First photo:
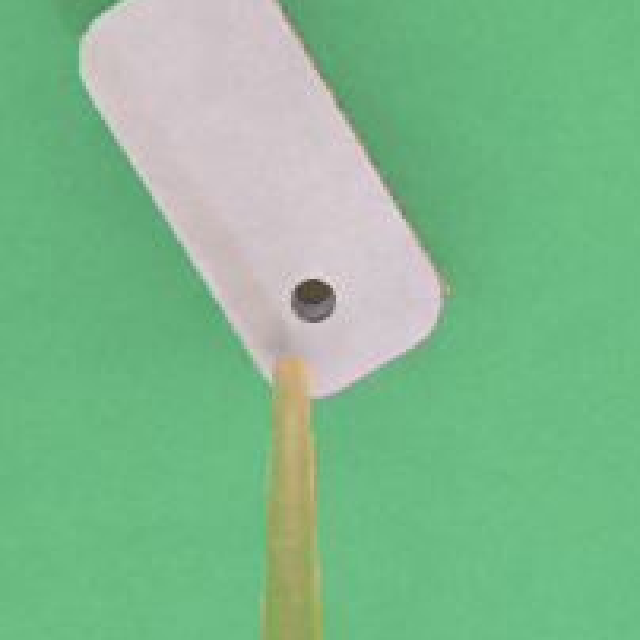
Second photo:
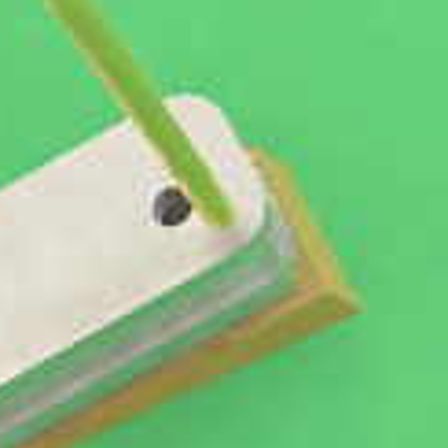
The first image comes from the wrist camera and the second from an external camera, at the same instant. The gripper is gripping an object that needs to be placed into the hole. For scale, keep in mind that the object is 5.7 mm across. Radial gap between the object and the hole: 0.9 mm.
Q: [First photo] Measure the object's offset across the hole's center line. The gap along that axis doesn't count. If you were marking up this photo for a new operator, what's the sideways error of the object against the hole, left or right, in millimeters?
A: Left, 4 mm

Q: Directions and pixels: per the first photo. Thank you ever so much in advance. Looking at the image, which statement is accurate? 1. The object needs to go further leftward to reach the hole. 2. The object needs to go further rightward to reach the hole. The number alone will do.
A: 2

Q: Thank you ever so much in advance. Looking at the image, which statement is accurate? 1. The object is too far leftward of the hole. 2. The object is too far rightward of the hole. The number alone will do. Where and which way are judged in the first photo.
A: 1

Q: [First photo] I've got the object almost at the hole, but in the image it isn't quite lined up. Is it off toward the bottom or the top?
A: bottom

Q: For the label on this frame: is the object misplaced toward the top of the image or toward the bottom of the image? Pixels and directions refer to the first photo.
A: Bottom
